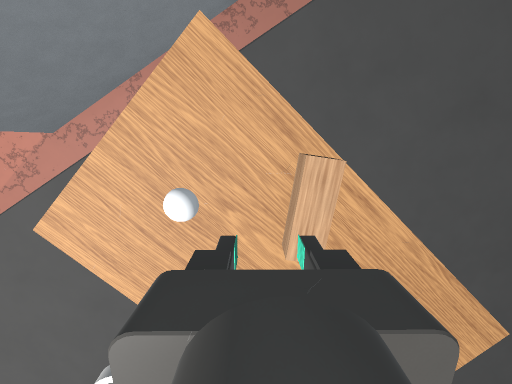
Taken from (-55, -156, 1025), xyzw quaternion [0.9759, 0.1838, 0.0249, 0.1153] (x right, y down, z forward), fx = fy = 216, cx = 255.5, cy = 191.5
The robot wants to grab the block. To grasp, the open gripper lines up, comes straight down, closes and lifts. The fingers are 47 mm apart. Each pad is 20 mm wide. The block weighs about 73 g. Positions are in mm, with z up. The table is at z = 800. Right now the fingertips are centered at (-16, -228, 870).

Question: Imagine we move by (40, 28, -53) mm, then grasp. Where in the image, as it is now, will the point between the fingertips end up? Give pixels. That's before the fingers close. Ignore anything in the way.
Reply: (311, 211)

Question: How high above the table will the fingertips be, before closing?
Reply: 18 mm

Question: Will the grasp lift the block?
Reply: Yes

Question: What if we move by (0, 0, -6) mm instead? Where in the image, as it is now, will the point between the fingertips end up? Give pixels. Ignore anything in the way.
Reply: (267, 243)

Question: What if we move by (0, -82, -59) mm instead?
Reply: (237, 283)

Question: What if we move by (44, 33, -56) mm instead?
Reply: (316, 206)

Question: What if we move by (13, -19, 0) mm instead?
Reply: (274, 271)
